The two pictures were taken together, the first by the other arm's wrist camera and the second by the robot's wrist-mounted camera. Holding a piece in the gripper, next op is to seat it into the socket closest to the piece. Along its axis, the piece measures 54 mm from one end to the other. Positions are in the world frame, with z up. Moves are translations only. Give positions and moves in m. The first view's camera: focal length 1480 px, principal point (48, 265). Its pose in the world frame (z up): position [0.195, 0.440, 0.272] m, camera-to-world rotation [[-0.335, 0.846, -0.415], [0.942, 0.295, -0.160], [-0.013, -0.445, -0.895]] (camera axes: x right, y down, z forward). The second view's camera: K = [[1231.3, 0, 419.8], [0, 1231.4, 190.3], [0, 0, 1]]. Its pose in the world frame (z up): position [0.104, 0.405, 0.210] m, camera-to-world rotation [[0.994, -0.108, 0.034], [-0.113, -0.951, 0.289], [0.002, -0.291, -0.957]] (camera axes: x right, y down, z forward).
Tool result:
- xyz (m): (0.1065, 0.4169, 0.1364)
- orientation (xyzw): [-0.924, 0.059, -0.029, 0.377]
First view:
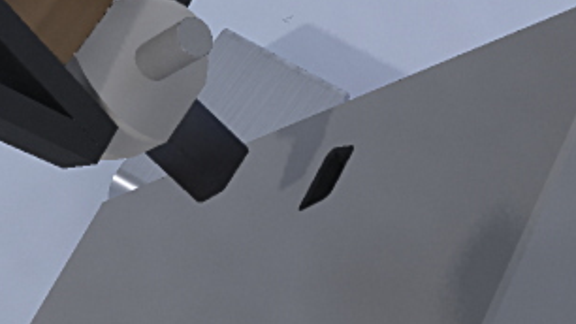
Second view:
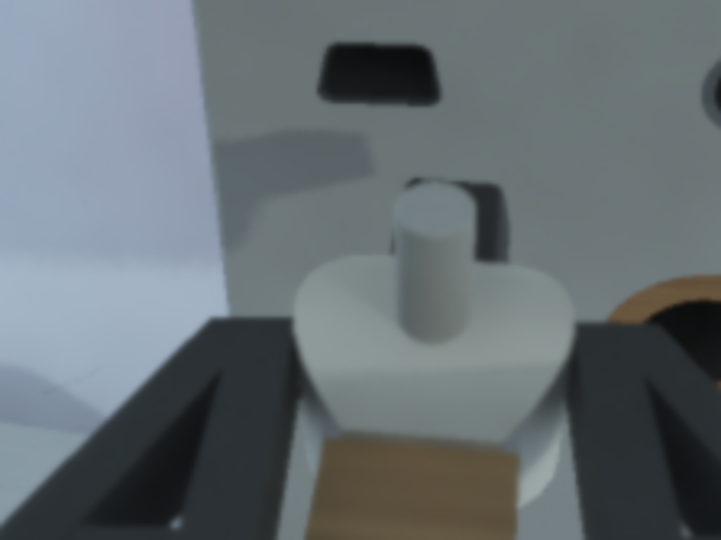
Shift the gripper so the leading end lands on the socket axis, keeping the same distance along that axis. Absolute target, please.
(0.1011, 0.4200, 0.1401)
